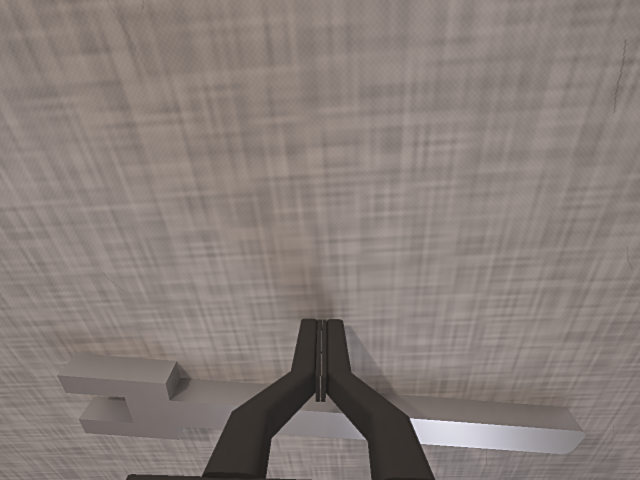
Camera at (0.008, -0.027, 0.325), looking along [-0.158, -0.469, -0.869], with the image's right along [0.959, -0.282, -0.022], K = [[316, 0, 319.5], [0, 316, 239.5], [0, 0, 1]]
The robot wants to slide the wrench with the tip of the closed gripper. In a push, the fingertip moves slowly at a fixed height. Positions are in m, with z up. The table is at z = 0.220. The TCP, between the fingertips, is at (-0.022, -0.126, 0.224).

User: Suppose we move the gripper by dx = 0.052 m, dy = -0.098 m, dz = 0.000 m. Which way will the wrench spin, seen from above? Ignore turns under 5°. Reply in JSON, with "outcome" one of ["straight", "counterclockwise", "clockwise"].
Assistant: {"outcome": "clockwise"}

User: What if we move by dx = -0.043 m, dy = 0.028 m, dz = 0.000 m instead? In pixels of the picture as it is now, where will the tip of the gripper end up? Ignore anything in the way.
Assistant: (205, 304)

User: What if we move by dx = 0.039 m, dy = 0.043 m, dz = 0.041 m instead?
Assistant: (422, 303)

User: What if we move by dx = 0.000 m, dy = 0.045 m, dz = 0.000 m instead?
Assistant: (288, 247)
